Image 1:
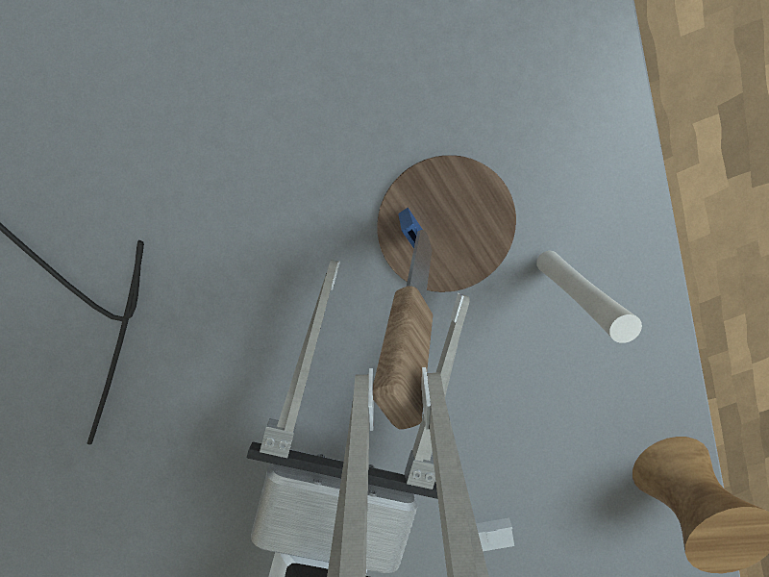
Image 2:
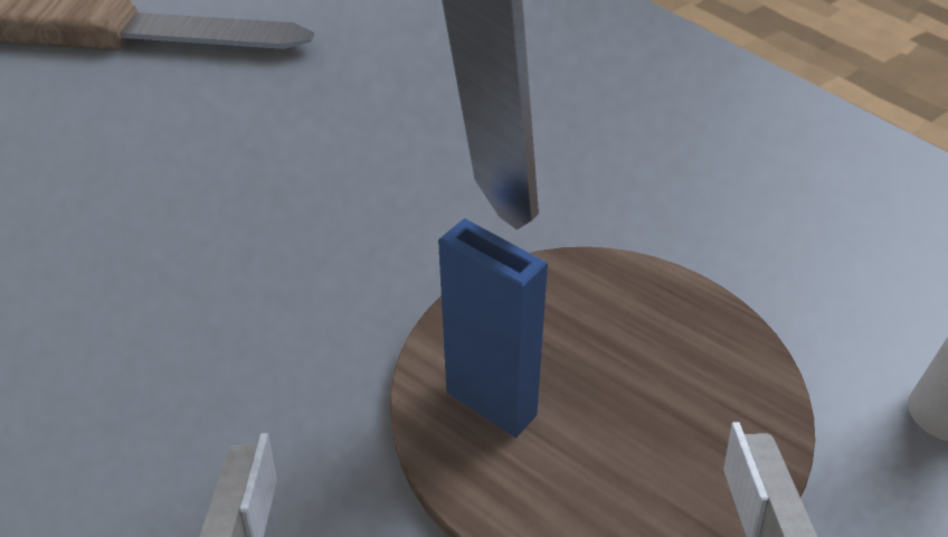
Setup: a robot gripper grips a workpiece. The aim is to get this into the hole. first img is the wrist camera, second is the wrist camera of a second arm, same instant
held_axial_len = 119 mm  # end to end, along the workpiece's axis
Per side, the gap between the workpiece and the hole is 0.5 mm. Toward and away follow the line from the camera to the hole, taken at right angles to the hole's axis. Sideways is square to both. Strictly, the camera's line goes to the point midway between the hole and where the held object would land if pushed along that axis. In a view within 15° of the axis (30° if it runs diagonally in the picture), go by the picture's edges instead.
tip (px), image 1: [426, 233]
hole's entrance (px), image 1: [416, 241]
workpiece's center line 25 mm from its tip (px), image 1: [422, 257]
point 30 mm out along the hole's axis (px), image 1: [422, 258]
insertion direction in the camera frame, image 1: [-0.01, -0.37, 0.93]
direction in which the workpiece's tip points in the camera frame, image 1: [0.15, -0.56, 0.81]
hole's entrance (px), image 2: [492, 249]
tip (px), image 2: [509, 221]
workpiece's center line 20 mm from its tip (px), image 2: [500, 153]
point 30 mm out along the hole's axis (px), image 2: [493, 104]
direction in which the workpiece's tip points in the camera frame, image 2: [0.10, 0.48, 0.87]
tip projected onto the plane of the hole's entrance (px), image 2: [509, 226]
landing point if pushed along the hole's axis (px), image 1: [425, 233]

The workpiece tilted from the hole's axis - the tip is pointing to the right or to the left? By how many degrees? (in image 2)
5 degrees right

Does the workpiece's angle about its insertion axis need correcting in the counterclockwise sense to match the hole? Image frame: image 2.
Yes.

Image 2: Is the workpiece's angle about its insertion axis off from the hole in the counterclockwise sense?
No.

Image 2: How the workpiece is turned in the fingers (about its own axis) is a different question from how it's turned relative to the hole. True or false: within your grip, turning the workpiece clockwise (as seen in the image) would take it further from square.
False

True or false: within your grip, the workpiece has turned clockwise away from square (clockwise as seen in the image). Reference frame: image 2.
False

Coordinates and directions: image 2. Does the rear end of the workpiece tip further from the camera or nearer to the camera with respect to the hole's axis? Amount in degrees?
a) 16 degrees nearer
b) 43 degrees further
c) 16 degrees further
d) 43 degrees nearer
a

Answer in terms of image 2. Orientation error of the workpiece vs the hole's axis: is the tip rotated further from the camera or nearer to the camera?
further

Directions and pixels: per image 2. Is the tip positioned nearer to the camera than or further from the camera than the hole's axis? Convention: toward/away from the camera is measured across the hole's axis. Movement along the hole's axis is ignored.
further

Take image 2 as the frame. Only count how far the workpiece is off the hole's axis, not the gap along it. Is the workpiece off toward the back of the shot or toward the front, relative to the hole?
Toward the back

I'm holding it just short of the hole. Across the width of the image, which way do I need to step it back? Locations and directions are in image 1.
To the left.

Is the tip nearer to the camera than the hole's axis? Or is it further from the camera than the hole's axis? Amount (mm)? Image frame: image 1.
2.6 mm nearer
